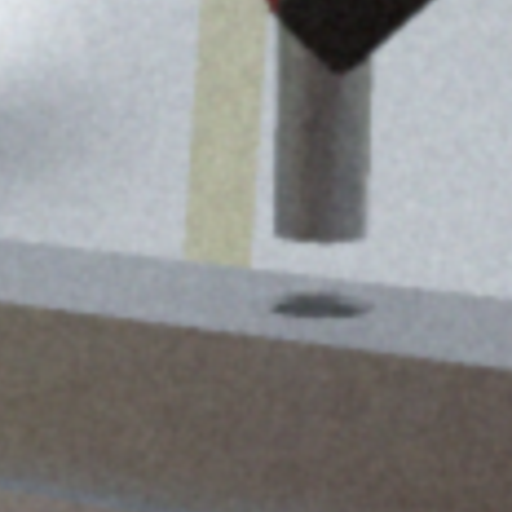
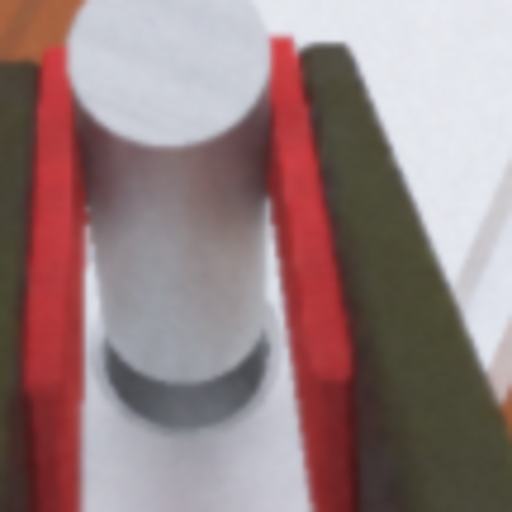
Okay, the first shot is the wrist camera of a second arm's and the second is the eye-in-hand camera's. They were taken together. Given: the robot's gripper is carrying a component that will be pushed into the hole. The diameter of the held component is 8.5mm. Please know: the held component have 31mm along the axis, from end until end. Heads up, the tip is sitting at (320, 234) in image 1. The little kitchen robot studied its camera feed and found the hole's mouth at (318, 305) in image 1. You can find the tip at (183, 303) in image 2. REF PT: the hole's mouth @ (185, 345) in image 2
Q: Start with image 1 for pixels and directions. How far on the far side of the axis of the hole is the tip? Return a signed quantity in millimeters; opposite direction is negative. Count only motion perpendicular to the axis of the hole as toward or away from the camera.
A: 0.0
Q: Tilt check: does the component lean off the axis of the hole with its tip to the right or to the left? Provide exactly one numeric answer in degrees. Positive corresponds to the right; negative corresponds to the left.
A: 0
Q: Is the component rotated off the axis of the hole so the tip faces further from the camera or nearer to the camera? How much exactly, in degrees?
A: 0°
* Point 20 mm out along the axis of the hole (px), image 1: (323, 83)
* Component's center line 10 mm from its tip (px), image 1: (322, 123)
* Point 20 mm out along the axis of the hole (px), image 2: (180, 205)
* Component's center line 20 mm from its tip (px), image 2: (174, 152)
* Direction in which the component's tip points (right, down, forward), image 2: [0.03, 0.48, 0.88]
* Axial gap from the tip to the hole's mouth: 6.5 mm
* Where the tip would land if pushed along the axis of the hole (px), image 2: (185, 345)
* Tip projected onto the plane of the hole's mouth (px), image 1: (318, 305)
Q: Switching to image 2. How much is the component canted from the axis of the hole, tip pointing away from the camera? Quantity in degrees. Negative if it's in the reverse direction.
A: 0
